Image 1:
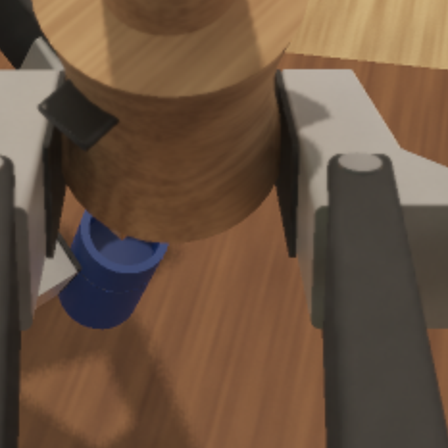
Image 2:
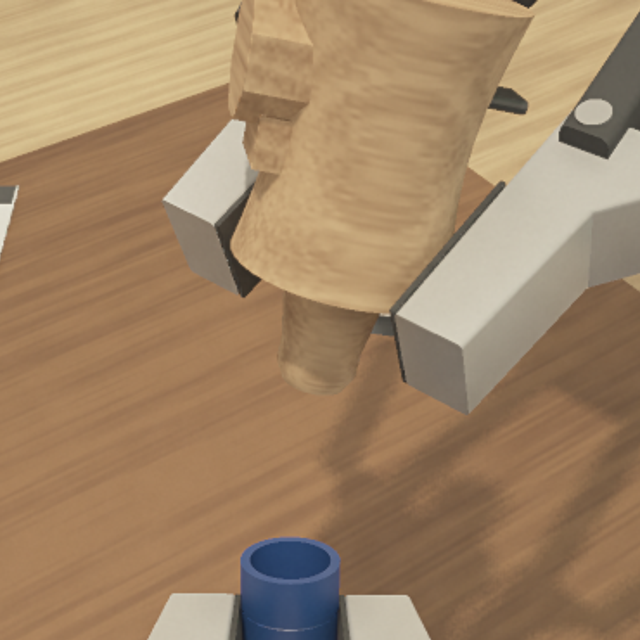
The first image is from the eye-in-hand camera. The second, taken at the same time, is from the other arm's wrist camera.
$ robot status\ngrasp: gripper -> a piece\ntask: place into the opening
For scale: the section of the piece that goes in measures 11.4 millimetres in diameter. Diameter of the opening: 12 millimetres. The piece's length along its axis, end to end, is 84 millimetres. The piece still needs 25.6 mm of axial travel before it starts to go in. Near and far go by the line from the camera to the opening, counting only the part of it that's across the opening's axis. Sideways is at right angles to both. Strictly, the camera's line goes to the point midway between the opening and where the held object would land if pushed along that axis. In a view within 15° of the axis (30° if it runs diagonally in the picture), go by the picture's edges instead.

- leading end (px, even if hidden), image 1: [171, 196]
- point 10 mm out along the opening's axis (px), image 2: [290, 497]
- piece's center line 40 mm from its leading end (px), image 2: [383, 88]
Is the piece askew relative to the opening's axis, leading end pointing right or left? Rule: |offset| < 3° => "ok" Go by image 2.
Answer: left
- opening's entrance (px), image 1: [125, 230]
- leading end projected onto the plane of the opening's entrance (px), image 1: [133, 270]
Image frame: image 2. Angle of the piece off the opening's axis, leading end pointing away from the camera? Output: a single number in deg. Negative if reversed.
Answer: 7
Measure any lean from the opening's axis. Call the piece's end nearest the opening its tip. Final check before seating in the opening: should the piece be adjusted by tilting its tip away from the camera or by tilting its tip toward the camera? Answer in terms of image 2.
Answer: It should be adjusted by tilting its tip 7° toward the camera.
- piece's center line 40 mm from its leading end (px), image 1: [170, 39]
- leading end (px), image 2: [312, 380]
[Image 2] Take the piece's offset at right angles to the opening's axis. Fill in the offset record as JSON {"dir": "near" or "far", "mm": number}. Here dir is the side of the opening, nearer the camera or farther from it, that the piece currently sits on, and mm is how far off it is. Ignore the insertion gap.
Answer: {"dir": "far", "mm": 6.3}
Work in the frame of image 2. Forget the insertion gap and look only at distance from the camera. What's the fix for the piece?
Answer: Move it toward the camera.
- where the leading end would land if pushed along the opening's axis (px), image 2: [309, 540]
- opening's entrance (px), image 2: [290, 559]
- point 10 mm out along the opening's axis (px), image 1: [138, 202]
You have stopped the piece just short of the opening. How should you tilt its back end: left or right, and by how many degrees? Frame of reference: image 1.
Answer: Right, 12°
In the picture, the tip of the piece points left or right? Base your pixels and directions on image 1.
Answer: right
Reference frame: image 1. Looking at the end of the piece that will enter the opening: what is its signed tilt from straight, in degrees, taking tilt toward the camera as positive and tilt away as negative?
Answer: -6°
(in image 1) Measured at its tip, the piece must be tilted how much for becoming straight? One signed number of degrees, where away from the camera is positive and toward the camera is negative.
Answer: -6°
